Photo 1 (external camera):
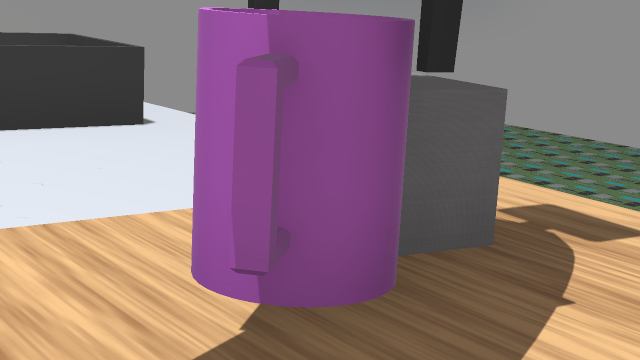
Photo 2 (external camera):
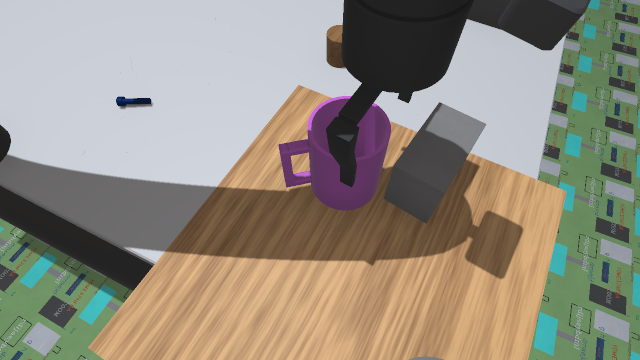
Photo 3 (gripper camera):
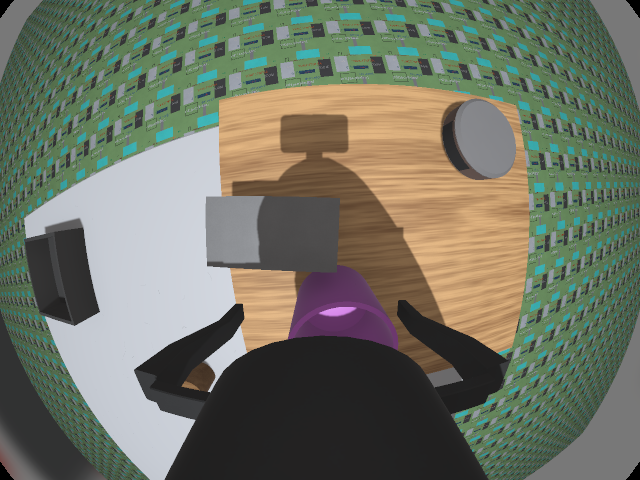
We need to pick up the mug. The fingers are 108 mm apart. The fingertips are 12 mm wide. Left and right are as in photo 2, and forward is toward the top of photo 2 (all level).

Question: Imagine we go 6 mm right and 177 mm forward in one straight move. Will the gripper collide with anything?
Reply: Yes.
